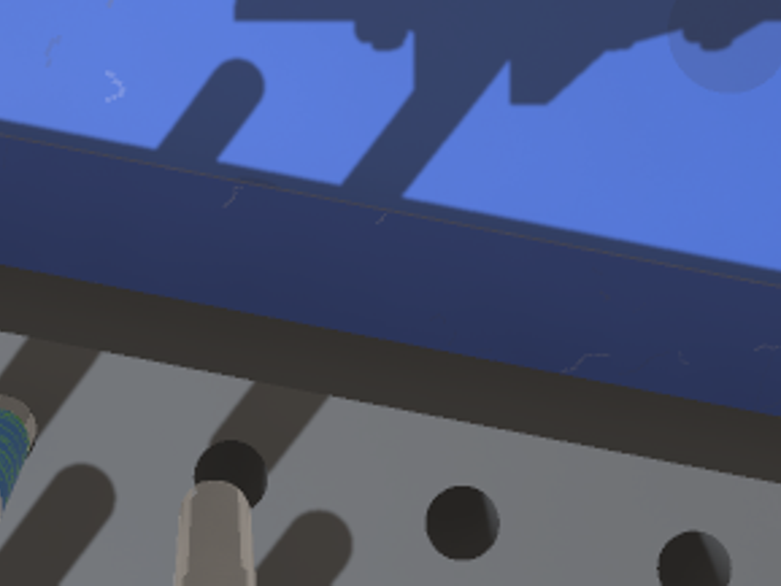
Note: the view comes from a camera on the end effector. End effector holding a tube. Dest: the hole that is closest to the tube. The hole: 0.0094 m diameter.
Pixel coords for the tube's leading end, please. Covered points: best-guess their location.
[214, 513]

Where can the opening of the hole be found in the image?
[230, 477]

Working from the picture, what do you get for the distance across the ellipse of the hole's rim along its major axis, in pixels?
75

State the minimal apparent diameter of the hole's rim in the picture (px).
74

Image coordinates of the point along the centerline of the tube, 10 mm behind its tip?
[214, 545]

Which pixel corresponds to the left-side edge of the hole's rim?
[193, 478]

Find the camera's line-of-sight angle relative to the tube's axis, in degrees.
19.9

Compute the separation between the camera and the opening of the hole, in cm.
18.5 cm

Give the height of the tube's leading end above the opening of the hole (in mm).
8.7

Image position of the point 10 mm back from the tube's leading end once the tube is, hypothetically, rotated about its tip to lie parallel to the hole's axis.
[215, 545]

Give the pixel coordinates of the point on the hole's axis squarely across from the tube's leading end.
[231, 502]

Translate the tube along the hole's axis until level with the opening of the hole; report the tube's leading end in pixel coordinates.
[214, 488]

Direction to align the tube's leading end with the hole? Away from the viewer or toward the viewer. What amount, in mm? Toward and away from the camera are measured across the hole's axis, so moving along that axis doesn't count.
1.3 mm toward
